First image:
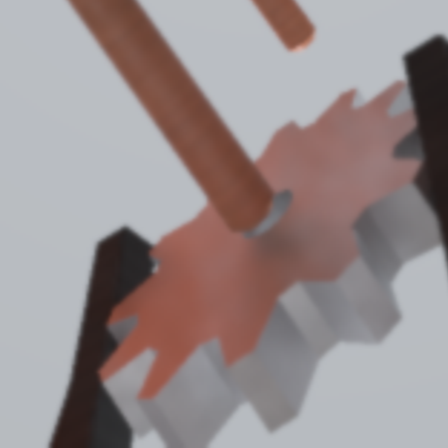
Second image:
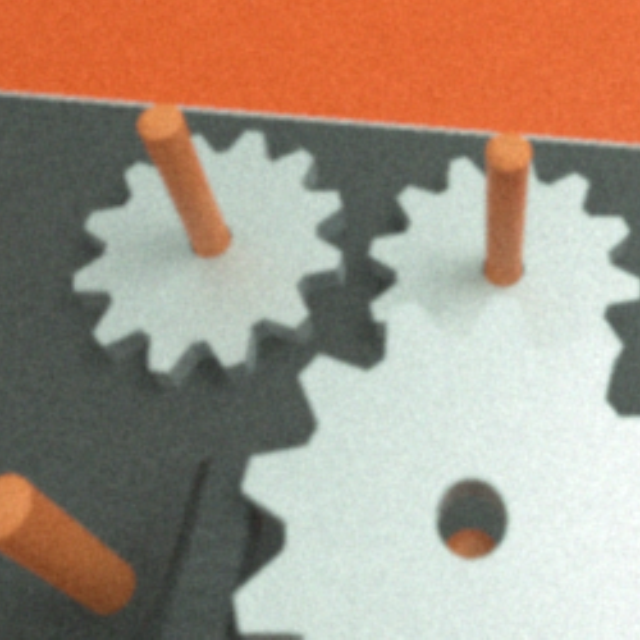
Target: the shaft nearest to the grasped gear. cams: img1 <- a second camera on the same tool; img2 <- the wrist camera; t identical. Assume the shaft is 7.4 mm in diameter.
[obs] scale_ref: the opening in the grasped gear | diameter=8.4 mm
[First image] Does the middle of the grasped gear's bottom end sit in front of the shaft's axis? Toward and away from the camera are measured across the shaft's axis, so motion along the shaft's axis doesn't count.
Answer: No
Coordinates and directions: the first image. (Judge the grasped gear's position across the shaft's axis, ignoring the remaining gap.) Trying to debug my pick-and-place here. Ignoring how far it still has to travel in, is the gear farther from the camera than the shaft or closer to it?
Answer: Farther
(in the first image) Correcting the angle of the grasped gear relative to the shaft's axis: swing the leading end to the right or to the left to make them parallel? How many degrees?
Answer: Left, 1.4 degrees
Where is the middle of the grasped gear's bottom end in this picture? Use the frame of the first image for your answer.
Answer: (267, 213)
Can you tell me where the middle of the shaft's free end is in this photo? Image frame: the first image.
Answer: (257, 218)
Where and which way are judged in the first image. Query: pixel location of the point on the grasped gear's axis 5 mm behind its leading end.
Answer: (289, 245)
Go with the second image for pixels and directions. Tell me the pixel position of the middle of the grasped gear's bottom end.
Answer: (470, 534)
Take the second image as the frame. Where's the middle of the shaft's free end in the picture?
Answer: (470, 561)
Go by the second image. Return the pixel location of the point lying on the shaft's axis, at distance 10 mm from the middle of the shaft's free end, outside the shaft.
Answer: (470, 540)
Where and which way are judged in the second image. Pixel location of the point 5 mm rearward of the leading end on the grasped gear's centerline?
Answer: (471, 523)
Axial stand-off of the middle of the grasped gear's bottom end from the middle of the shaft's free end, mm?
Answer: 1.2 mm
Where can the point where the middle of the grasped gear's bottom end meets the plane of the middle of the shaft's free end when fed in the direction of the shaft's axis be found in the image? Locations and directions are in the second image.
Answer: (470, 537)
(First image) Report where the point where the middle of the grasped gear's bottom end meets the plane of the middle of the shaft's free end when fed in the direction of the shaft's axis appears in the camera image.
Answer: (262, 205)
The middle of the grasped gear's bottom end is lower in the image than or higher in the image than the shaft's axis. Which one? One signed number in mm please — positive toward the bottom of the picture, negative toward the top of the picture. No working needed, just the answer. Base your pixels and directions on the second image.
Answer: -2.6
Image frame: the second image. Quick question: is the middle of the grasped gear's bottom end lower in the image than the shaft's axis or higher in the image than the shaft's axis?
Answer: Higher
